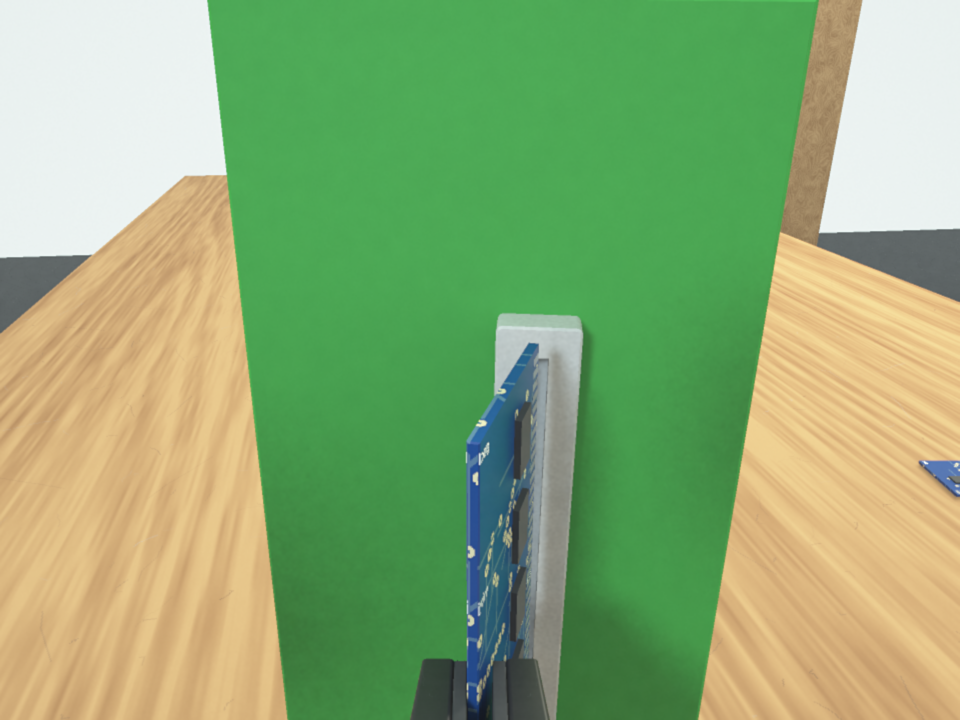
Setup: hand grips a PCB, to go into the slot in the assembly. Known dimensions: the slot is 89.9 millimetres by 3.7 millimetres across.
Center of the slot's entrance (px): (527, 576)
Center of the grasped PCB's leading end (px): (526, 582)
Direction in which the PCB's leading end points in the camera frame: [0.26, -0.34, 0.90]
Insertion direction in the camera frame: [0.07, -0.37, 0.92]
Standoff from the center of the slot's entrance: 11.1 mm
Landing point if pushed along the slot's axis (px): (527, 543)
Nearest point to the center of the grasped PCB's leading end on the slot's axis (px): (527, 617)
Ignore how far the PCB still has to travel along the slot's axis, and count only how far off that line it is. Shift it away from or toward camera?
Away
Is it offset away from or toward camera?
Toward
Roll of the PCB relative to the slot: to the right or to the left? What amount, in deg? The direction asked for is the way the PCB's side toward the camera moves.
Left, 0.8 deg
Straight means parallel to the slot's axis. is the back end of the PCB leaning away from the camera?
no
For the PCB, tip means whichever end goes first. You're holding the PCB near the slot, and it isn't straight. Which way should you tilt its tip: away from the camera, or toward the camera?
toward
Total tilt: 11.2 deg
